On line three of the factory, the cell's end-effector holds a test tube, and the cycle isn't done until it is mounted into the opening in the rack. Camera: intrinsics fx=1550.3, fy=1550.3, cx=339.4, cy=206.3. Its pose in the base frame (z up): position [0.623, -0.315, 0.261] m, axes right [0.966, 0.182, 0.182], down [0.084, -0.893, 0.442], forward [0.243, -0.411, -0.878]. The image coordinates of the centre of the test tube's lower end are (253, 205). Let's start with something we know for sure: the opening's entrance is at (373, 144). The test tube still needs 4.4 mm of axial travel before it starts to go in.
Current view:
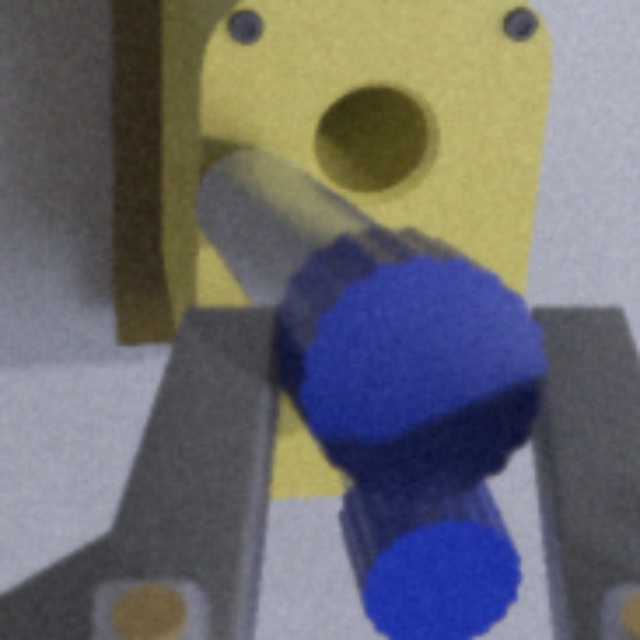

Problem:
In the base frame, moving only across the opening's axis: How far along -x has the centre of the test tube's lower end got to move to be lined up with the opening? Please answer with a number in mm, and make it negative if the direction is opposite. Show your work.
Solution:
Move right ≈ 18.0 mm, along [0.87, 0.49, 0.00]
Move to the far side ≈ 0.4 mm, along [0.49, -0.87, 0.00]
x: 18.0 × 0.87 + 0.4 × 0.49 = 15.9 mm
Final answer: -15.9

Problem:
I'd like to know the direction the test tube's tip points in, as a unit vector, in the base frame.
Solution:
[0.03, -0.31, -0.95]

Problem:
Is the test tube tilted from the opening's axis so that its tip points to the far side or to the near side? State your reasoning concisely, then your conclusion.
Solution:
Tip at (253, 205)
50 mm back along its center line: (322, 276)
If it were straight, that would be at (316, 416)
The difference has a component of 115.3 px to the near side
At about 8.17 px/mm, that's 115.3 / 8.17 = 14.1 mm
Its rear end leans asin(14.1 / 50) = 16° that way, so its tip points to the far side
Final answer: Far side

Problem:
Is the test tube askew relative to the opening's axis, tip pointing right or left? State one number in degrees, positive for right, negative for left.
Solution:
-7

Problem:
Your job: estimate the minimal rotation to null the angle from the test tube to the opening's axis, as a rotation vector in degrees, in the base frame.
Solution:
[18, 2, 0]

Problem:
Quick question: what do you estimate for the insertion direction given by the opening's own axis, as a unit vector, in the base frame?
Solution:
[0.00, 0.00, -1.00]

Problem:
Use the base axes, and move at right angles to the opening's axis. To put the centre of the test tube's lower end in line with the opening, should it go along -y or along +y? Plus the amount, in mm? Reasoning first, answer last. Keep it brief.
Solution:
Move right ≈ 18.0 mm, along [0.87, 0.49, 0.00]
Move to the far side ≈ 0.4 mm, along [0.49, -0.87, 0.00]
y: 18.0 × 0.49 + 0.4 × -0.87 = 8.5 mm
Final answer: 8.5 mm +y

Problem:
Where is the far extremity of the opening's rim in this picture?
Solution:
(391, 193)

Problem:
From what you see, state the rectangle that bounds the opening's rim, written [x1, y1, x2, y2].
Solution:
[315, 89, 430, 197]

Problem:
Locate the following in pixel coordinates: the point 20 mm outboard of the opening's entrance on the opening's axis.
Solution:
(405, 210)

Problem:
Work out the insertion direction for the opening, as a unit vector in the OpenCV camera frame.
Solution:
[-0.18, -0.44, 0.88]

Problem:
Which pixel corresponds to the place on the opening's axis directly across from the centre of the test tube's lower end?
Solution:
(379, 157)

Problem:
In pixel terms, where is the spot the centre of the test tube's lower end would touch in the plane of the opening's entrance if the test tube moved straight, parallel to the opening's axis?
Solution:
(248, 190)
